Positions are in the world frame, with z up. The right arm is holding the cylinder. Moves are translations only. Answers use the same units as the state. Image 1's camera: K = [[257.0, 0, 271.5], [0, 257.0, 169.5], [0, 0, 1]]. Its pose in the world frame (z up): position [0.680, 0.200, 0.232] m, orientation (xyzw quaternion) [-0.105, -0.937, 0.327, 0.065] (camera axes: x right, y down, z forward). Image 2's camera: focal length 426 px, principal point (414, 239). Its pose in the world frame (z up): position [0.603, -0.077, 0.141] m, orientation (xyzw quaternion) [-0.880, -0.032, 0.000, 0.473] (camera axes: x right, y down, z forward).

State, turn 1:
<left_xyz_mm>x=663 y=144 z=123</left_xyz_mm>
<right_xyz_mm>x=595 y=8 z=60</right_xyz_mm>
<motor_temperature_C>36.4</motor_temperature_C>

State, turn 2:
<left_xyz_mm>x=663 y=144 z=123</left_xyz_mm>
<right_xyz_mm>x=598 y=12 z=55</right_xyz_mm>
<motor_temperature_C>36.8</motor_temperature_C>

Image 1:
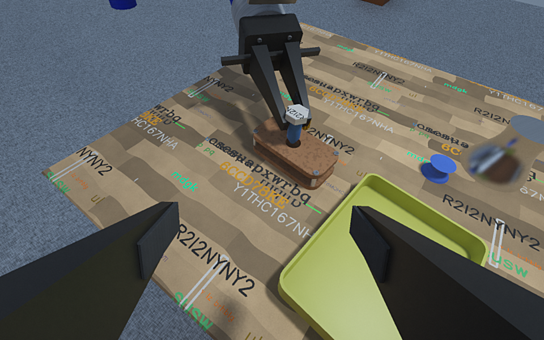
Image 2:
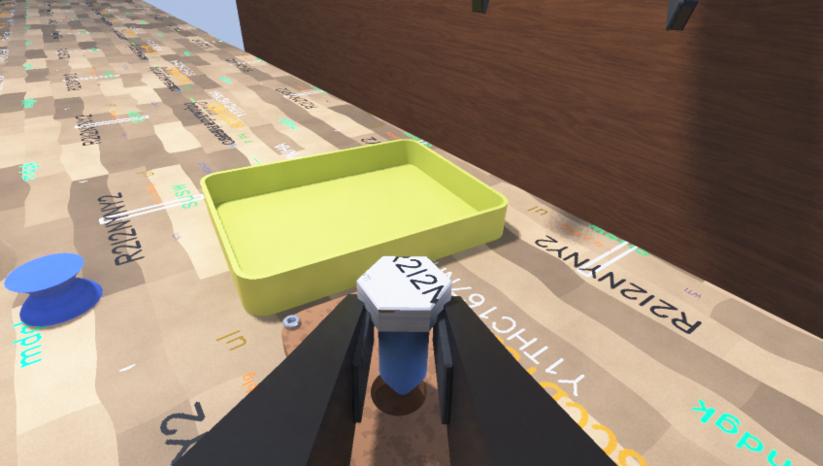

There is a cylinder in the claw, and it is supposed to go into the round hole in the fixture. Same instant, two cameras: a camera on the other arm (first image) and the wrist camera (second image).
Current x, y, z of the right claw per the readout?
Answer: x=598 y=12 z=55
